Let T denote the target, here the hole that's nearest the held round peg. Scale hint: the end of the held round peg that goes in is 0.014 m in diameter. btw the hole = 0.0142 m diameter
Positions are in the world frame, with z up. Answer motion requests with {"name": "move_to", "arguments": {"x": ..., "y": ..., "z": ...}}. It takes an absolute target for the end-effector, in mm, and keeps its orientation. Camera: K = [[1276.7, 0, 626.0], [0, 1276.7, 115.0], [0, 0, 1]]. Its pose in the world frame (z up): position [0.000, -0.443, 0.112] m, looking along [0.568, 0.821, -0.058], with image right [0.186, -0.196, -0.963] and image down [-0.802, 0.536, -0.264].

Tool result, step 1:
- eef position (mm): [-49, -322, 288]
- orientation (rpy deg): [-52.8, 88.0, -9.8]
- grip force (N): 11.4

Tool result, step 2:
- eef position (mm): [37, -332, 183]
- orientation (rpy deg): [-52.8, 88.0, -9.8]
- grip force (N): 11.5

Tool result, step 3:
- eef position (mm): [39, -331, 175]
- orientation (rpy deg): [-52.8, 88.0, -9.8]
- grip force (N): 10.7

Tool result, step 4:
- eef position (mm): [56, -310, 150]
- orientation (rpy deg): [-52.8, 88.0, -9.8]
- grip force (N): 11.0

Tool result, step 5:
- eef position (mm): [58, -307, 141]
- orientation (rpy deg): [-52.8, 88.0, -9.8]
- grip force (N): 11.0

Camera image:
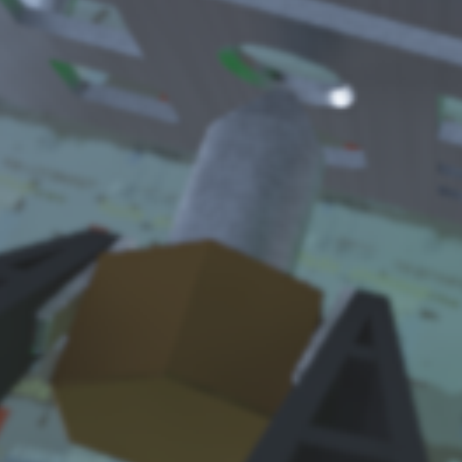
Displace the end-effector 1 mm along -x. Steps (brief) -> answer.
Now at [58, -307, 141]
Move by [-1, 0, 0]
x: 58 - 1 = 57
y: -307 + 0 = -307
z: 141 + 0 = 141
So: {"name": "move_to", "arguments": {"x": 57, "y": -307, "z": 141}}
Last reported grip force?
11.0 N
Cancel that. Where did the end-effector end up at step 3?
[39, -331, 175]
